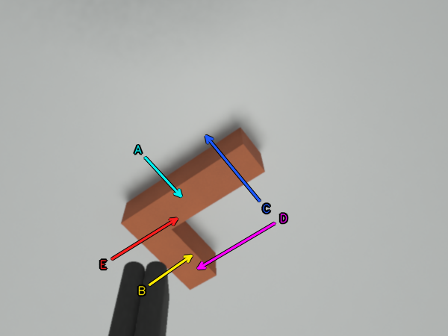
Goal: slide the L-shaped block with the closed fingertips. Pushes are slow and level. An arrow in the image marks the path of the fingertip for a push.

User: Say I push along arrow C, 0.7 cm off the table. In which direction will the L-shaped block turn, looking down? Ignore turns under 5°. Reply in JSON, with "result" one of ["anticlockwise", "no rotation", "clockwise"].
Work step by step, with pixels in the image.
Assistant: The push goes from (259, 200) to (206, 136).
In the image, it goes mostly up.
The center of mass is at (187, 210).
The push's line passes right of the center of mass.
Pushing up, right of the center of mass, turns it counterclockwise.
Answer: {"result": "anticlockwise"}
